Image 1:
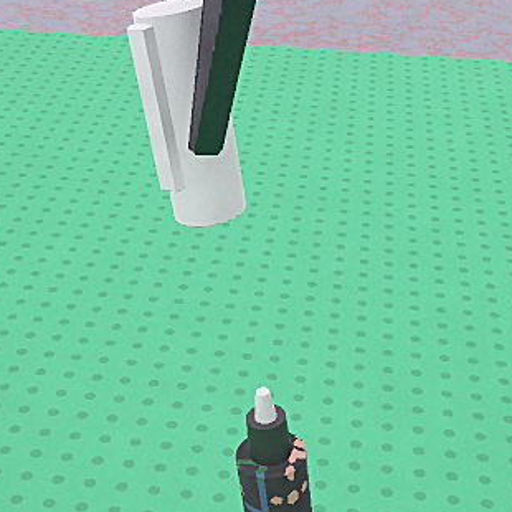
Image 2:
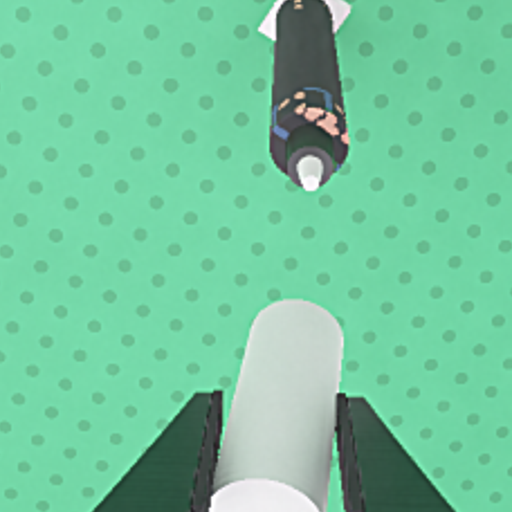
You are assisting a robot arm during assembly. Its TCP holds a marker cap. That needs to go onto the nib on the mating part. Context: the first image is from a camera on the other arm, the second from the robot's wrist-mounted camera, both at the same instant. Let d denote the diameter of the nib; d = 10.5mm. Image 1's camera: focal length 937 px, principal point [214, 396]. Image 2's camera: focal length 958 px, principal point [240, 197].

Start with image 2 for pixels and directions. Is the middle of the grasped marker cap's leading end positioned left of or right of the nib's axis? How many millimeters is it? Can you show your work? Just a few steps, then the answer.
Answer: Leading end at [296, 338], nib at [310, 183]
Gap along the axis ≈ 46.1 mm
Pushed straight on, it lands at [295, 206]
Its miss has a component of 15.7 px left
Scale that way ≈ 5.06 px/mm
Offset = 15.7 / 5.06 = 3.1 mm
Answer: Left, 3.1 mm

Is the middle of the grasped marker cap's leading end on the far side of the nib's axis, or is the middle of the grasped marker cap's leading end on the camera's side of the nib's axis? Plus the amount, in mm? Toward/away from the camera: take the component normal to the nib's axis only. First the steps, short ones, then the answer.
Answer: Image 2: leading end at [296, 338], nib at [310, 183]
Image 1: leading end at [210, 212], nib at [262, 391]
Let g be the gap along the axis, d the offset away from image 2's camera, and s the offset to the right in image 2
s ≈ -3.1 mm
In image 2 it looks 24.0 mm out along the axis: 0.42 g + 0.91 d + 0.02 s = 24.0
In image 1 it looks 37.1 mm out along the axis: 0.79 g - 0.2 d - 0.58 s = 37.1
Solving: g = 46.0 mm, d = 5.2 mm
Answer: Far side, 5.2 mm

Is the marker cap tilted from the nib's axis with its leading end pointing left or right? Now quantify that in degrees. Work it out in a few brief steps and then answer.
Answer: Leading end at [296, 338]
30 mm back along its center line: [273, 471]
If it were straight, that would be at [297, 471]
The difference has a component of 24.6 px left
At about 7.82 px/mm, that's 24.6 / 7.82 = 3.1 mm
Its back end leans asin(3.1 / 30) = 6° that way, so its leading end points right
Answer: Right, 6°
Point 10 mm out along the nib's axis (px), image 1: [257, 356]
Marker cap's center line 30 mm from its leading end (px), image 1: [182, 60]
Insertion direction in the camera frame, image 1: [0.13, 0.78, 0.62]
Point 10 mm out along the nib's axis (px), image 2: [311, 206]
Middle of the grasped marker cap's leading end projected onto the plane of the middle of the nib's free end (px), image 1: [237, 391]

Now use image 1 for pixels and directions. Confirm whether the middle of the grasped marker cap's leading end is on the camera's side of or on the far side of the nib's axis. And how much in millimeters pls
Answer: Far side, 1.5 mm
